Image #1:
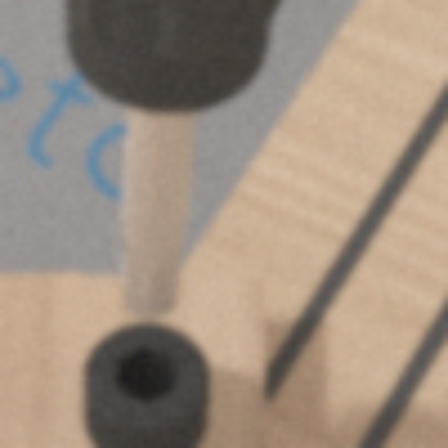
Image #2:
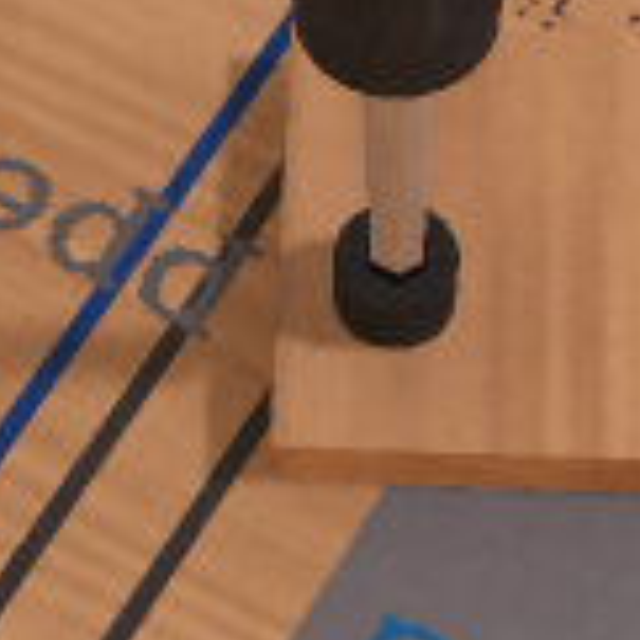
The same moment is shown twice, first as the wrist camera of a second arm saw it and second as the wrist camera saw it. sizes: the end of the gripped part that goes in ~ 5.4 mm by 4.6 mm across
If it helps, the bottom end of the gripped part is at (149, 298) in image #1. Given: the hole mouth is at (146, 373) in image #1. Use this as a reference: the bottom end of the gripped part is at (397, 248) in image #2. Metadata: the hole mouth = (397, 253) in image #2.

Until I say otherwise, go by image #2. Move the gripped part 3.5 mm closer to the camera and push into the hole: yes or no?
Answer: No. That move goes the wrong way. Move the gripped part 3.5 mm farther from the camera. Then guide it straight in.
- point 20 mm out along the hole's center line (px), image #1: (149, 237)
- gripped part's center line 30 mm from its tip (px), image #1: (165, 69)
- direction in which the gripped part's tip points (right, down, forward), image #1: [-0.02, 0.48, 0.88]
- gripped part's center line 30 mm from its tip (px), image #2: (397, 42)
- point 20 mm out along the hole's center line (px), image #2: (403, 125)
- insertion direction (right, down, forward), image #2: [-0.03, 0.38, 0.92]
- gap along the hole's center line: 6.5 mm
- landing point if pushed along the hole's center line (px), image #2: (395, 287)
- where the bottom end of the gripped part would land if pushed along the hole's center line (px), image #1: (148, 340)
